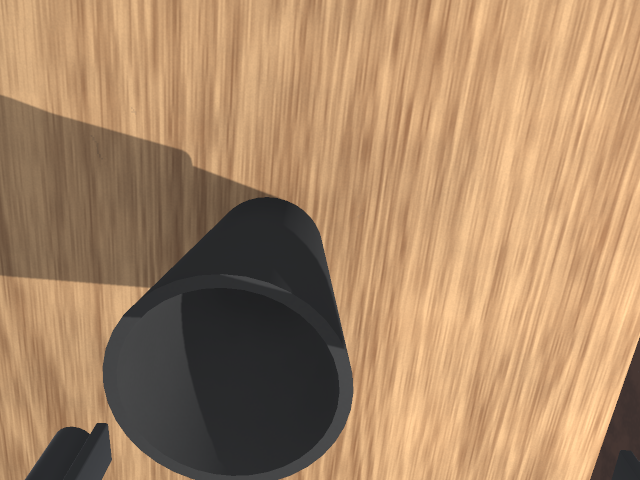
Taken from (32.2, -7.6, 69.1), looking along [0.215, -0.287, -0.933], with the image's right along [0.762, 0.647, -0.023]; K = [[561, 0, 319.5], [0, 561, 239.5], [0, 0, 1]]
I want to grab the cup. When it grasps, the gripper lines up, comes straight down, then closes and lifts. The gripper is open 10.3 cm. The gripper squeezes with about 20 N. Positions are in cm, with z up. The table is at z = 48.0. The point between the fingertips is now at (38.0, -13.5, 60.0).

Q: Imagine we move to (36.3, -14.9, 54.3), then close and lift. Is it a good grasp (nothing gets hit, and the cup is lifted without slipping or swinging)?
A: Yes.

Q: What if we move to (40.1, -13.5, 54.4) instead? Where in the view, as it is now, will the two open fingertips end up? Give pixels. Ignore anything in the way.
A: (234, 349) and (570, 366)

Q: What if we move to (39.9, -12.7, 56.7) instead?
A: (233, 374) and (627, 394)

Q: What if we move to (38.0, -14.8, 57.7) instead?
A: (115, 409) and (527, 430)
